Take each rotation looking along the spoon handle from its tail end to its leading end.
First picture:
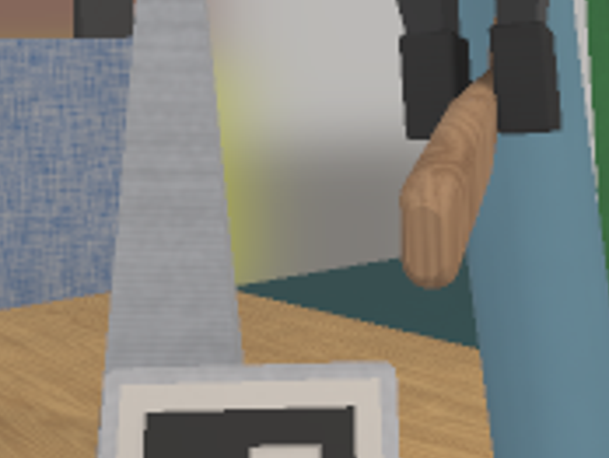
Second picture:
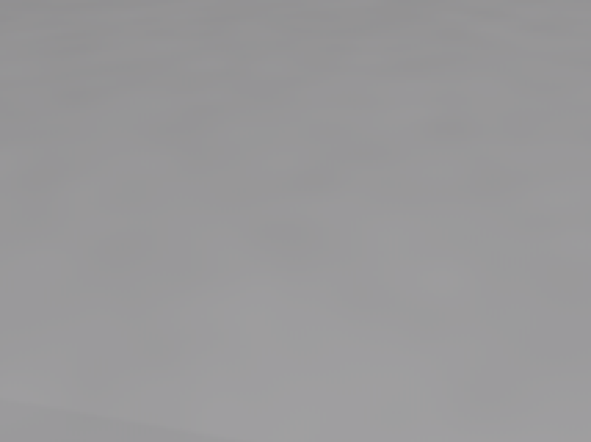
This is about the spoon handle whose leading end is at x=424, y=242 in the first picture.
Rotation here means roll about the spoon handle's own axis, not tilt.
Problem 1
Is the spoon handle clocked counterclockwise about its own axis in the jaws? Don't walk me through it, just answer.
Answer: Yes
